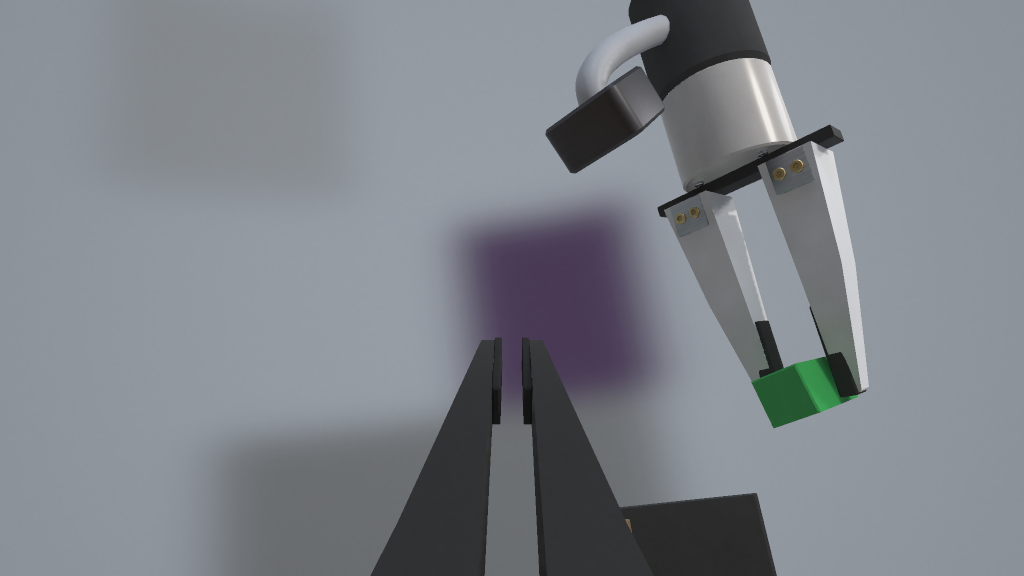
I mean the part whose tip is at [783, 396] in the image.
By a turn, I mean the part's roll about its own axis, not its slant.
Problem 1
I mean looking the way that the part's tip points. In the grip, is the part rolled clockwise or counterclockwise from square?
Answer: clockwise
